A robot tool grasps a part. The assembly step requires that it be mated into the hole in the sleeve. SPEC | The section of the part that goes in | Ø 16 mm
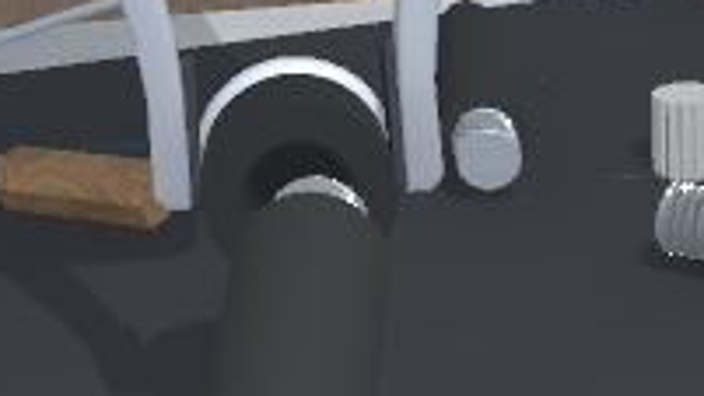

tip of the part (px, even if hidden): [317, 223]
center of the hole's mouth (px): [299, 197]
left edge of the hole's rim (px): [246, 204]
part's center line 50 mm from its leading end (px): [295, 371]
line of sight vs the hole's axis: 20°
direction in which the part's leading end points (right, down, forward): [0.10, -0.25, 0.96]
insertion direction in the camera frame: [0.00, -0.25, 0.97]
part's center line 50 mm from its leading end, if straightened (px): [337, 371]
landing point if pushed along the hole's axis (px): [312, 185]

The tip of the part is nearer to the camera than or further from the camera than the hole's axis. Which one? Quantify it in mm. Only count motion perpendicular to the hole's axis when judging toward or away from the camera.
nearer, 1.8 mm

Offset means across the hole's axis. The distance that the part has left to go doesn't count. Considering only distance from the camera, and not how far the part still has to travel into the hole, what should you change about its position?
Move it farther from the camera

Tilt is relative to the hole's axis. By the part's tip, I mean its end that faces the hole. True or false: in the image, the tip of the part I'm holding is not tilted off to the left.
True

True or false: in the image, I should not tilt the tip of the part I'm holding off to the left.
False
